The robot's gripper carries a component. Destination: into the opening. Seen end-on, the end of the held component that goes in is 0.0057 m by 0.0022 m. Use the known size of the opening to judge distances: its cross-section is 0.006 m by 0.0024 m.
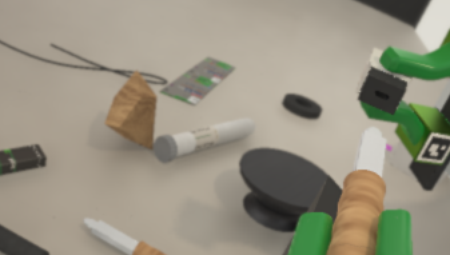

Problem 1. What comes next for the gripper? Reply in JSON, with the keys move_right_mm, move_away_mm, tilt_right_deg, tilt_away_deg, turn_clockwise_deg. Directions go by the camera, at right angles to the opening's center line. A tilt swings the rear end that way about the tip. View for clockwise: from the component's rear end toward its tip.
{"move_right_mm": 0.0, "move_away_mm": 0.0, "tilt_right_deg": 0, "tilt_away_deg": 0, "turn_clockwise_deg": 0}

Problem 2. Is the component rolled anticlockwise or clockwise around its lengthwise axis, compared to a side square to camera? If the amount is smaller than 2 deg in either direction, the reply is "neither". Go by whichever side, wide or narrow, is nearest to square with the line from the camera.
clockwise

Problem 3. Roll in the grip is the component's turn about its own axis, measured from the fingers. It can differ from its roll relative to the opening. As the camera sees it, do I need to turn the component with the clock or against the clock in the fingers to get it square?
against
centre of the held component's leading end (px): [375, 128]
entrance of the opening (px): [381, 95]
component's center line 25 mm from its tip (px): [368, 166]
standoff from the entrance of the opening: 29.8 mm
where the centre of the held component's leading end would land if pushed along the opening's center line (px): [381, 95]
